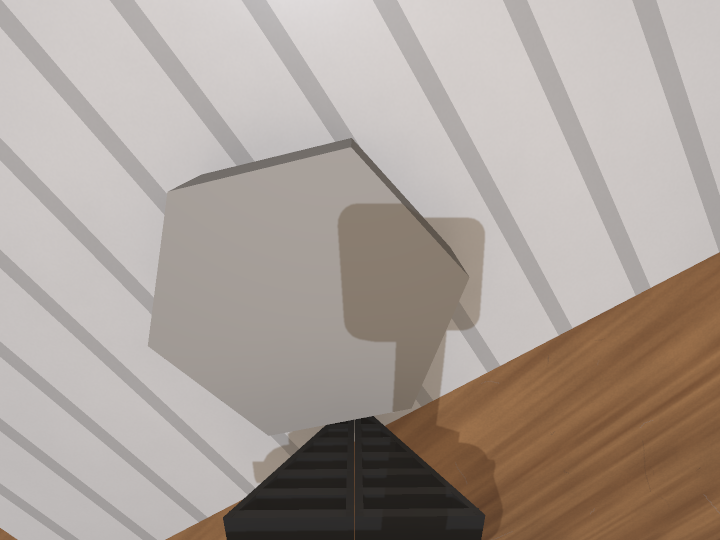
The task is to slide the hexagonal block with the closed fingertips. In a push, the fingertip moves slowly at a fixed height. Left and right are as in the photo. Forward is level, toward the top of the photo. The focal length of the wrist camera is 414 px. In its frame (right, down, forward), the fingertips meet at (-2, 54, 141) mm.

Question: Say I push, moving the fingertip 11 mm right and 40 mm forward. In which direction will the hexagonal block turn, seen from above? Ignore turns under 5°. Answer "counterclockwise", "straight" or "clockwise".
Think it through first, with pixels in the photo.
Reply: The push goes from (354, 427) to (388, 323).
In the photo, it goes mostly up.
The center of mass is at (308, 293). Projected to the push's height, it's at (310, 283).
The push's line passes right of the center of mass.
Pushing up, right of the center of mass, turns it counterclockwise.
Answer: counterclockwise
